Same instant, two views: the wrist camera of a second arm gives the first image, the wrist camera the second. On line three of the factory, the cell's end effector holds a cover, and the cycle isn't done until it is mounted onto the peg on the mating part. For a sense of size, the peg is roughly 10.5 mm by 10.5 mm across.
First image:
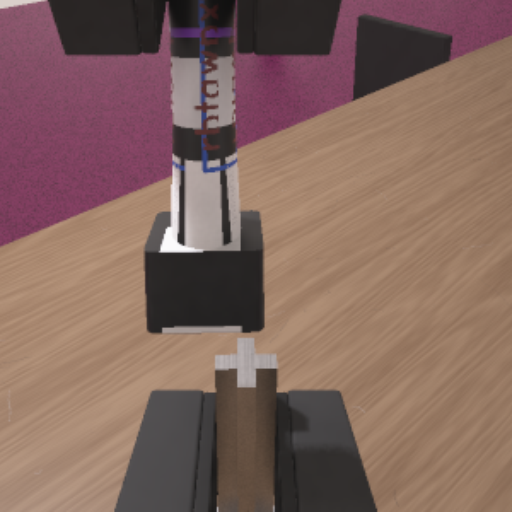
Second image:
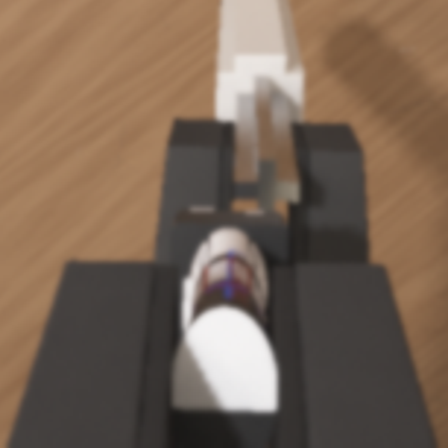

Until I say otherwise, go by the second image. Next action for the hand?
Tilt the cover's back end 15° away from the viewer, pivoting on its leading end. Move the cover 6 mm to the right and 5 mm toward the viewer. Then push it straight on.
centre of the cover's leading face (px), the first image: (207, 305)
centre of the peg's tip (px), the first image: (246, 361)
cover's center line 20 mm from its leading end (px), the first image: (205, 178)
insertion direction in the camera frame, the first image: [0.00, 0.91, 0.40]
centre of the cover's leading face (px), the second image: (229, 269)
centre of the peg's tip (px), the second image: (266, 191)
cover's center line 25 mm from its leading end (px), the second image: (227, 312)
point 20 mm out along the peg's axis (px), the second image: (270, 248)
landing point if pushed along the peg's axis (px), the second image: (230, 220)
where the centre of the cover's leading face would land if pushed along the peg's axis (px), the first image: (210, 385)
